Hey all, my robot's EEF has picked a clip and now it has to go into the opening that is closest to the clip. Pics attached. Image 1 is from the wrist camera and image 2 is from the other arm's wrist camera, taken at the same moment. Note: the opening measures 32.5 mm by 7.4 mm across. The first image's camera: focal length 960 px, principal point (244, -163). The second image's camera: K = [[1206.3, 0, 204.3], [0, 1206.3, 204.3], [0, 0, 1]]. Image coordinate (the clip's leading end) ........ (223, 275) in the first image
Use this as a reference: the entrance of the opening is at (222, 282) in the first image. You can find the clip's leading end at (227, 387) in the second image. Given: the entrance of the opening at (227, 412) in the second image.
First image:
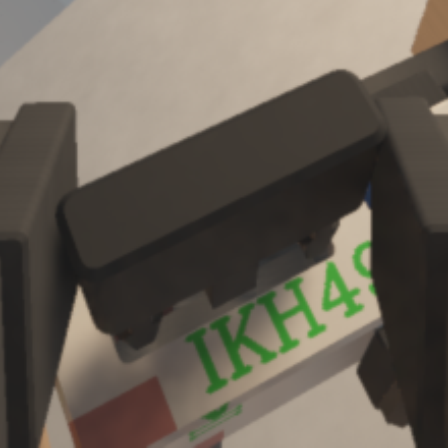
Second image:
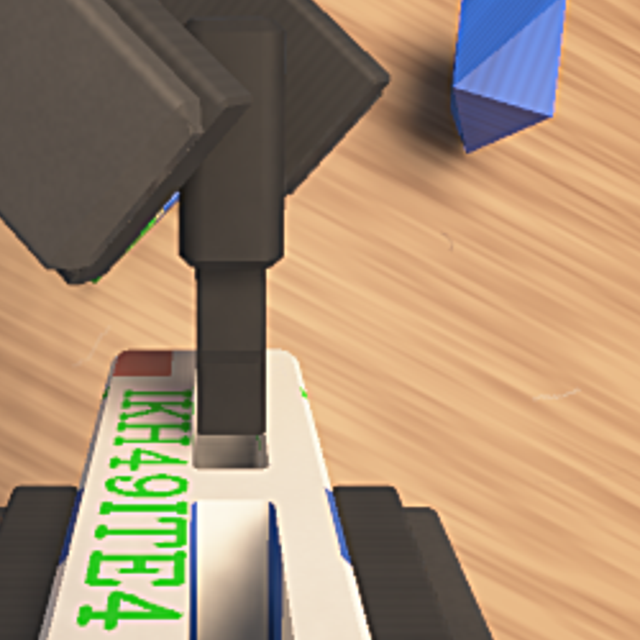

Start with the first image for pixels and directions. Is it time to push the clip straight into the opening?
Yes. It's lined up and straight, so guide it straight in.

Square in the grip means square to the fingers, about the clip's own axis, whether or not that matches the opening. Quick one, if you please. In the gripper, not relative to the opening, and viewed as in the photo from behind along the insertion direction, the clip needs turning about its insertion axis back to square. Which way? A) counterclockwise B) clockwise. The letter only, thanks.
B

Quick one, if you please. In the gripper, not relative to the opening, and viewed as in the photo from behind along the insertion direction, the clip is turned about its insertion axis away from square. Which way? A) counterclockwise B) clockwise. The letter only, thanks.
A
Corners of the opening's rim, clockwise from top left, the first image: (101, 312), (313, 205), (338, 253), (122, 367)
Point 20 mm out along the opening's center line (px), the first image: (223, 233)
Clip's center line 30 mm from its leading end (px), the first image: (225, 194)
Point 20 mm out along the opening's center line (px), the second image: (228, 227)
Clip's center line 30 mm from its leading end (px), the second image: (228, 104)
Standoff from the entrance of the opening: 2.8 mm
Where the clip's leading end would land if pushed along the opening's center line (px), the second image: (227, 412)
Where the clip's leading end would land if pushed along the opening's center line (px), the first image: (223, 281)
